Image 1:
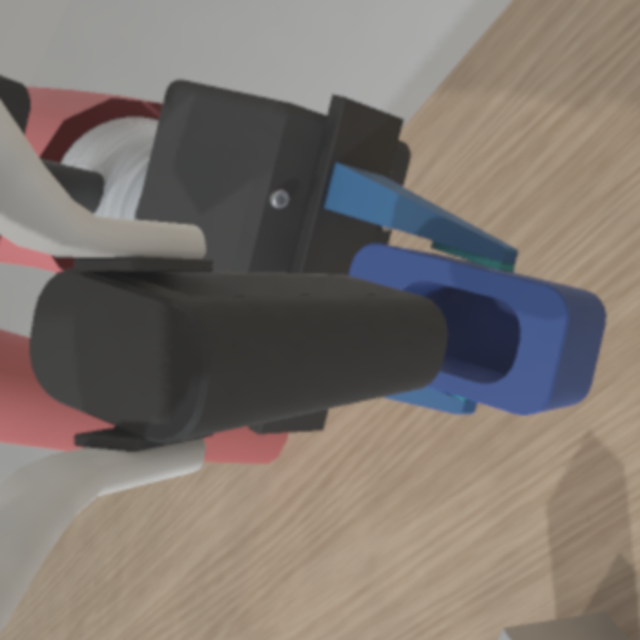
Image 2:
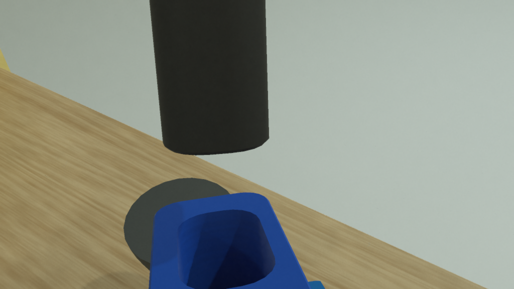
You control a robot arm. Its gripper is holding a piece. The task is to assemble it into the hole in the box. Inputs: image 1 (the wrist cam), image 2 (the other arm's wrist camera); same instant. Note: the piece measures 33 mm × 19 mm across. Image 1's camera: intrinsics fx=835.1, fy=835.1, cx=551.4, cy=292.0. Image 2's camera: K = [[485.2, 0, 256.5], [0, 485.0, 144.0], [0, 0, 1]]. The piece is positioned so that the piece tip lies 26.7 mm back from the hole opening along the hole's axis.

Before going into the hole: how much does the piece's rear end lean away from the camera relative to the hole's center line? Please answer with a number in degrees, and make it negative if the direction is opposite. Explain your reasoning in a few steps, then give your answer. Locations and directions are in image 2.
If it were straight, the piece would be seen about 74° from end-on
It's seen about 75° from end-on
Its rear end leans 75 - 74 = 1° farther from the camera, so its tip points closer to the camera
So: 1

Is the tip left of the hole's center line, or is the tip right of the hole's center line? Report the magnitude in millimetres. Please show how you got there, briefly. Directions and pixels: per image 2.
Tip at (213, 129), hole at (222, 243)
Gap along the axis ≈ 26.7 mm
Pushed straight in, it lands at (227, 249)
Its miss has a component of 4.1 px right
Scale that way ≈ 4.65 px/mm
Offset = 4.1 / 4.65 = 0.9 mm
So: Right, 0.9 mm

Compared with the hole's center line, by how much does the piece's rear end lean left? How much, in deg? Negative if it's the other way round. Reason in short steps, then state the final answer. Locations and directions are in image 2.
Tip at (213, 129)
20 mm back along its center line: (206, 25)
If it were straight, that would be at (201, 25)
The difference has a component of 5.7 px right
At about 5.45 px/mm, that's 5.7 / 5.45 = 1.0 mm
Its rear end leans asin(1.0 / 20) = 3° that way, so its tip points left
So: -3

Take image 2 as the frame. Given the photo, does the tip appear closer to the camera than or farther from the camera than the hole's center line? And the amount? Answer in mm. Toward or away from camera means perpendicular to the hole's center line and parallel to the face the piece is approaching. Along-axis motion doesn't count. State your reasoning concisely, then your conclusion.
Image 2: tip at (213, 129), hole at (222, 243)
Image 1: tip at (376, 331), hole at (453, 331)
Let g be the gap along the axis, d the offset away from image 2's camera, and s the offset to the right in image 2
s ≈ 0.9 mm
In image 2 it looks 22.1 mm out along the axis: 0.87 g + 0.49 d = 22.1
In image 1 it looks 15.3 mm out along the axis: 0.48 g - 0.84 d + 0.25 s = 15.3
Solving: g = 26.9 mm, d = -2.6 mm
So: Closer, 2.6 mm

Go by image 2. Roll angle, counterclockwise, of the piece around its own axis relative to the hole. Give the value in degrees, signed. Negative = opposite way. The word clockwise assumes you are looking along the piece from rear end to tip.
-1

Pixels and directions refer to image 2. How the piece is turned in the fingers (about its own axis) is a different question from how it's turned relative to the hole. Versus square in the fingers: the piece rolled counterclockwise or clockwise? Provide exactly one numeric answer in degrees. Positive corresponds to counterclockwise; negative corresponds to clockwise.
-14
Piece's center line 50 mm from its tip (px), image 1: (178, 348)
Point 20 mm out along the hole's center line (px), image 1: (406, 330)
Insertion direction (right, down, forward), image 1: [0.38, 0.05, 0.92]
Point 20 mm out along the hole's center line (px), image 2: (212, 158)
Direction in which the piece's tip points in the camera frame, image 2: [0.03, 0.96, 0.29]
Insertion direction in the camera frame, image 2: [0.08, 0.95, 0.31]
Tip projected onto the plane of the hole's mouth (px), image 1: (442, 331)
